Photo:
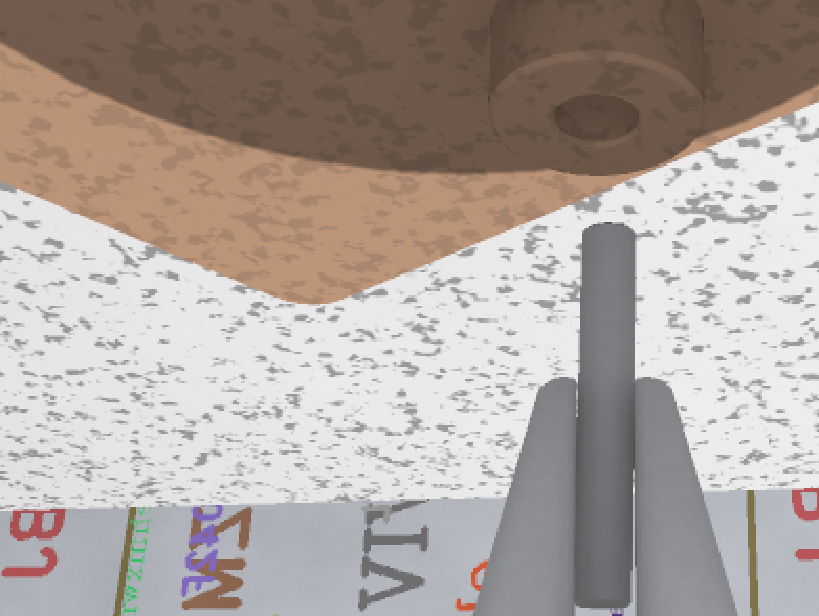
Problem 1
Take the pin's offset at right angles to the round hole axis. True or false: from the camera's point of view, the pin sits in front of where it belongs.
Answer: False

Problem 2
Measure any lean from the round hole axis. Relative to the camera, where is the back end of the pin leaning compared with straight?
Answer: Away from the camera

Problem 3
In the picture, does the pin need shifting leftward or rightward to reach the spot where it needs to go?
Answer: It needs shifting leftward.

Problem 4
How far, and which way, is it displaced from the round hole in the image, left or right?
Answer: 1 mm right
